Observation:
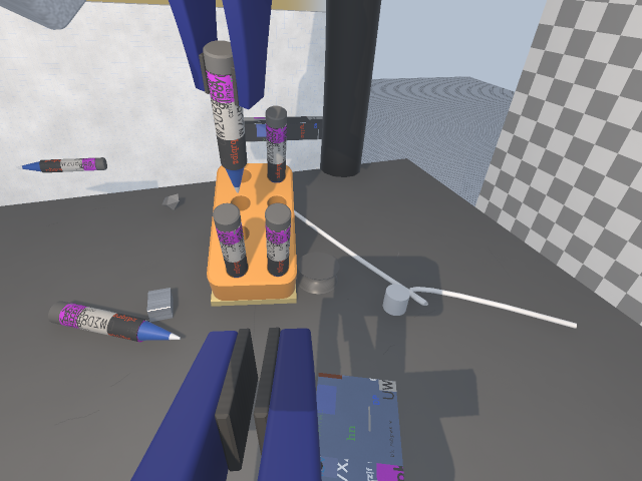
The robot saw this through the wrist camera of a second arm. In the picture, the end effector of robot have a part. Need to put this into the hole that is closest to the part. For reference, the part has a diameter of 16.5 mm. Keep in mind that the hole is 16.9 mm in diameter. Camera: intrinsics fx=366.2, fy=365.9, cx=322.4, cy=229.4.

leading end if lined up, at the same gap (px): (231, 189)
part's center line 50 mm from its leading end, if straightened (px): (229, 137)
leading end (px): (237, 192)
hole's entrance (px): (238, 233)
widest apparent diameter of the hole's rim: 21 px
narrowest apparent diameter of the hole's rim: 17 px
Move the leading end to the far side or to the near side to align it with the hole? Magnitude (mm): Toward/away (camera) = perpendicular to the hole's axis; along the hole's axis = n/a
far side, 2.8 mm
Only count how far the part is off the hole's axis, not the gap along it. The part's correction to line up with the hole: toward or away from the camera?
Away
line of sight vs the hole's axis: 33.1°
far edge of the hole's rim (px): (237, 225)
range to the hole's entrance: 31.0 cm
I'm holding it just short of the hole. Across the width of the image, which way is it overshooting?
To the right.
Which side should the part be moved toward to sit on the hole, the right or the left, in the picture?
left
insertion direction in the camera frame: [-0.10, 0.55, 0.83]
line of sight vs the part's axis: 43.3°
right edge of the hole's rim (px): (249, 231)
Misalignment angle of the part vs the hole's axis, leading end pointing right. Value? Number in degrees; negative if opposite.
-1.0
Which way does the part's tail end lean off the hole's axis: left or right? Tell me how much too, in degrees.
right, 1.0°
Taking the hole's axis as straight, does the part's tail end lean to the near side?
no
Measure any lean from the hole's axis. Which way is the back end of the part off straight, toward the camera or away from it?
Away from the camera, by 3.9°.
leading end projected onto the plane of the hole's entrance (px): (243, 235)
